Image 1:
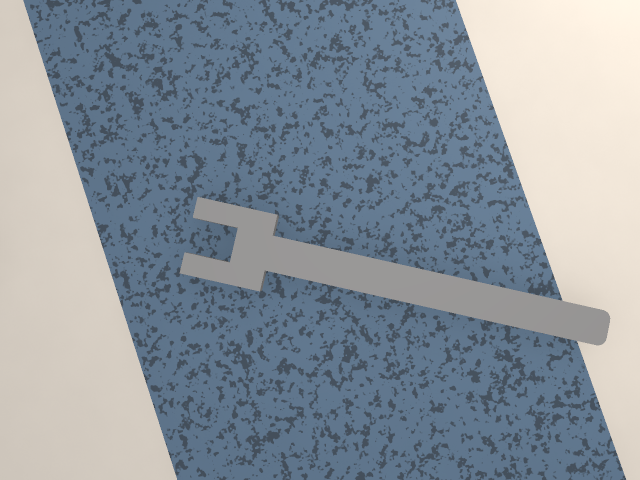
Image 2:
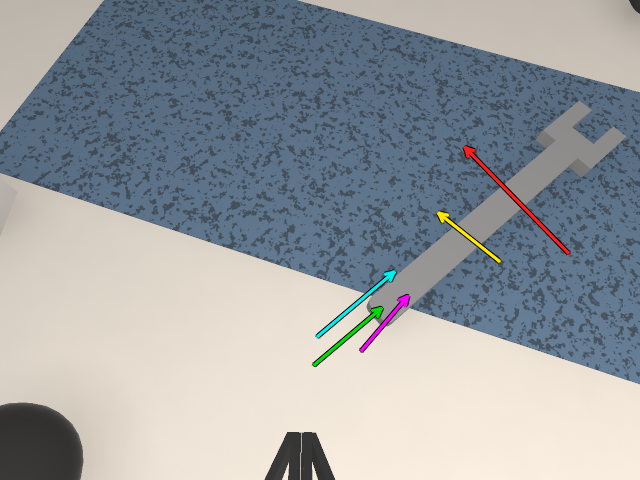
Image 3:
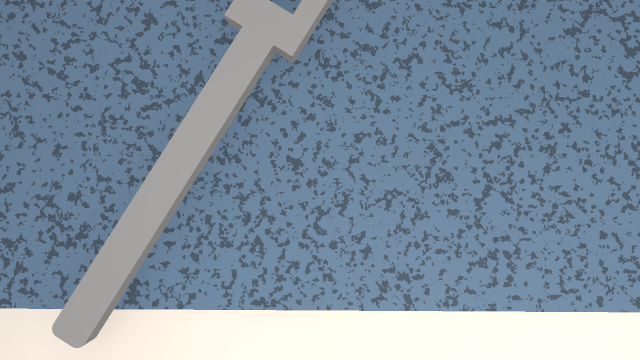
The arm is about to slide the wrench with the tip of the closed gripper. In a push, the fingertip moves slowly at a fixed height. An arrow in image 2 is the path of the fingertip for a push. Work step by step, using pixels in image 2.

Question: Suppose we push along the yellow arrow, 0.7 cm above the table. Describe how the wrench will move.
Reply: Center of mass: [509, 199]
Path: [499, 261] to [438, 213]
Looking along the push, its line passes 4.6 cm left of the center of mass.
Pushing on the left turns it clockwise.
Answer: It slides, and turns clockwise by about 20° (seen from above).
